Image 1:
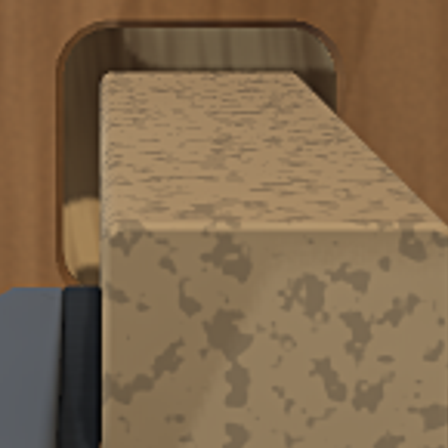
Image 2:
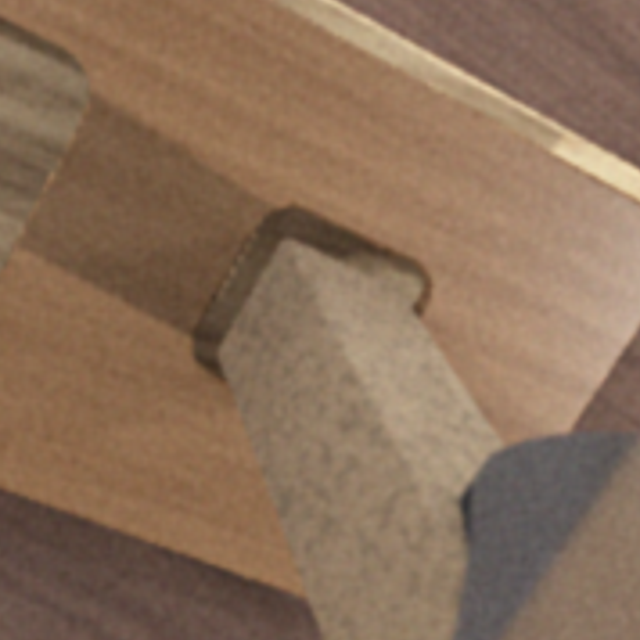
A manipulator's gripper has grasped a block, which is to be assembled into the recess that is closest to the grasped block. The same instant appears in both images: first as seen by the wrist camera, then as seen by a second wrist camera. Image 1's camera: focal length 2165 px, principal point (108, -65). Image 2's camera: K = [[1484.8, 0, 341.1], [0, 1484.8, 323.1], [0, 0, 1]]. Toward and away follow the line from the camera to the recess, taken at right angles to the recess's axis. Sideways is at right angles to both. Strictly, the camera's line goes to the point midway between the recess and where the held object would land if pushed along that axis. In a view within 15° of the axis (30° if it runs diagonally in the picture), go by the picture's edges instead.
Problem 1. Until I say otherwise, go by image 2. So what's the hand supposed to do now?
It's lined up and straight, so guide it straight in.
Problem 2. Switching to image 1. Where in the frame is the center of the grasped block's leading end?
(200, 171)
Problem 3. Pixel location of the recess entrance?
(200, 164)
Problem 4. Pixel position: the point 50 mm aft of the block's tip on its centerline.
(241, 288)
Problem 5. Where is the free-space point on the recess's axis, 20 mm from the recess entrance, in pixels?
(211, 202)
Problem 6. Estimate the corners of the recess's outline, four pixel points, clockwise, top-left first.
(63, 28), (337, 28), (336, 300), (63, 300)
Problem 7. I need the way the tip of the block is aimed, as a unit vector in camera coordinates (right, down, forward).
[0.00, -0.03, 1.00]
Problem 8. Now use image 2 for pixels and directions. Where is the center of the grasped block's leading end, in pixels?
(309, 322)
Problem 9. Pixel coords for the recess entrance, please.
(310, 320)
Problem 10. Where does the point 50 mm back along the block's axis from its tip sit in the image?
(438, 573)
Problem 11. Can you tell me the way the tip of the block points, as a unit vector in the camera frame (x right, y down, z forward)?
[-0.24, -0.43, 0.87]
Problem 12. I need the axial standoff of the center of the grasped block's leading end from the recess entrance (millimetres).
1.1 mm
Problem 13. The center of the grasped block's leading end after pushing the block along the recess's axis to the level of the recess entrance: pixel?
(307, 318)
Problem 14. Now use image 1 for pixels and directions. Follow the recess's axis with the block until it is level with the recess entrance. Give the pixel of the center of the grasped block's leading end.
(200, 170)
